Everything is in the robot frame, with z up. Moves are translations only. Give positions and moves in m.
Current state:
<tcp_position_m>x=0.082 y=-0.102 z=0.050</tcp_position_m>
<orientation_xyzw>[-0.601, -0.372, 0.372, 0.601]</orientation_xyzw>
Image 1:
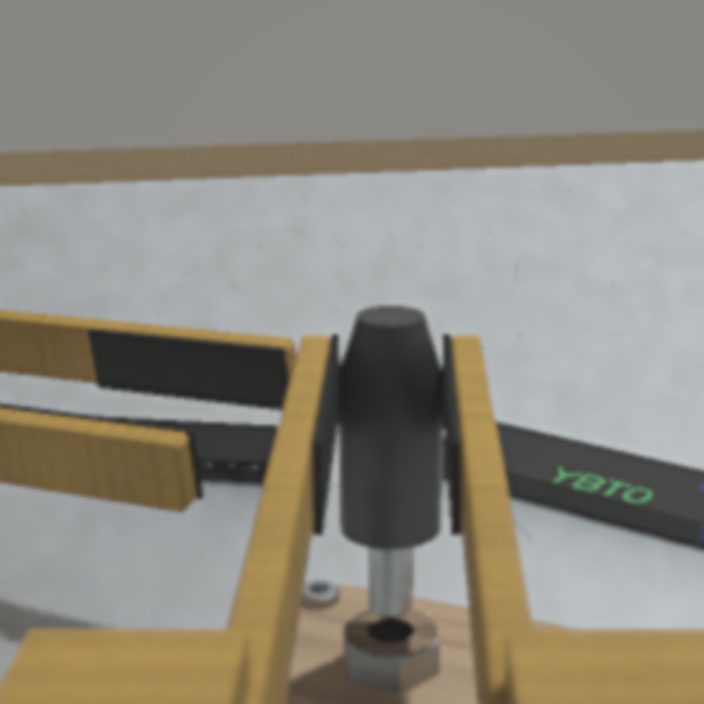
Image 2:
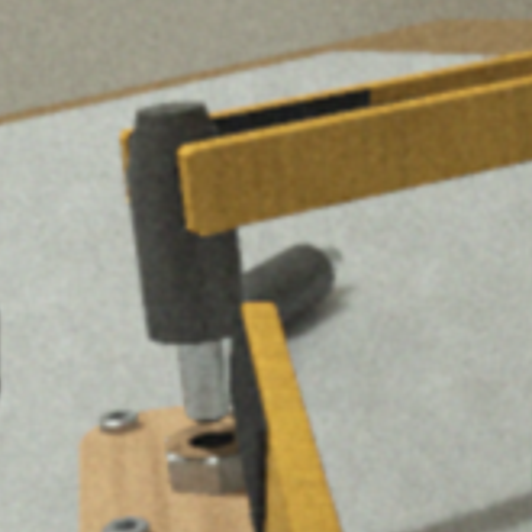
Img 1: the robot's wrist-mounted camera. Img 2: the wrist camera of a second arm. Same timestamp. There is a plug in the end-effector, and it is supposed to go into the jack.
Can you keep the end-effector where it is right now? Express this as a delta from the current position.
x=0.000 y=0.000 z=0.000
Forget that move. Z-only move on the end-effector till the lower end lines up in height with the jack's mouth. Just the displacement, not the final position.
x=0.000 y=0.000 z=-0.003
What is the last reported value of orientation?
[-0.601, -0.372, 0.372, 0.601]
